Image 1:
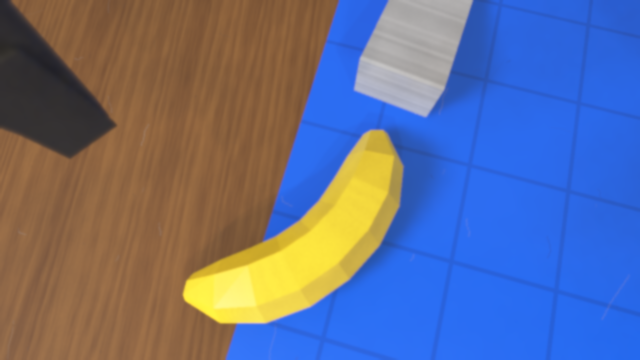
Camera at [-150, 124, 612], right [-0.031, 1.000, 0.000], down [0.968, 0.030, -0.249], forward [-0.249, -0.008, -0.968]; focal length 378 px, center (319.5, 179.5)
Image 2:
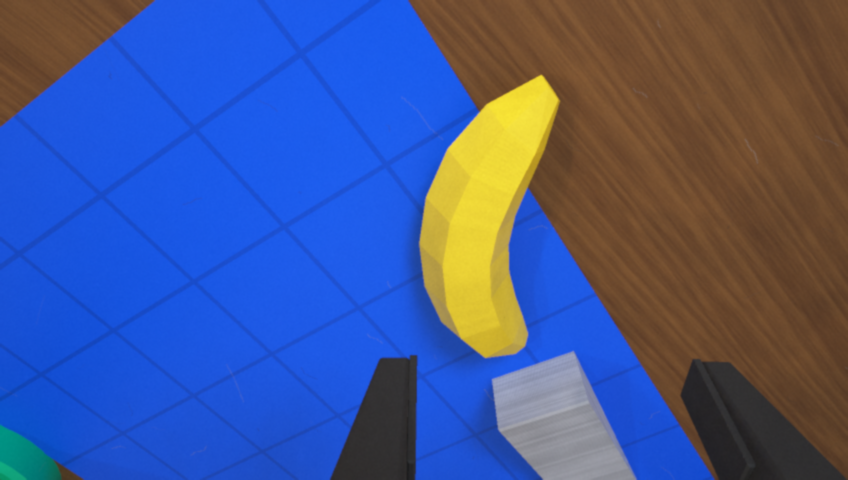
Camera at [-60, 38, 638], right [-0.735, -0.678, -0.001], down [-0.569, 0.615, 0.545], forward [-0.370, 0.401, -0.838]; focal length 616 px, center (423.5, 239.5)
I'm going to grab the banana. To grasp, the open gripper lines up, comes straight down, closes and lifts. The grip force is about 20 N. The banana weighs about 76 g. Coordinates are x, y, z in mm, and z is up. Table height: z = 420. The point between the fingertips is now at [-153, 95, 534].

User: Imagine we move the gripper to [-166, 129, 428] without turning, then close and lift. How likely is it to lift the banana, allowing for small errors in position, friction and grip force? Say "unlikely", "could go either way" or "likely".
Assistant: likely
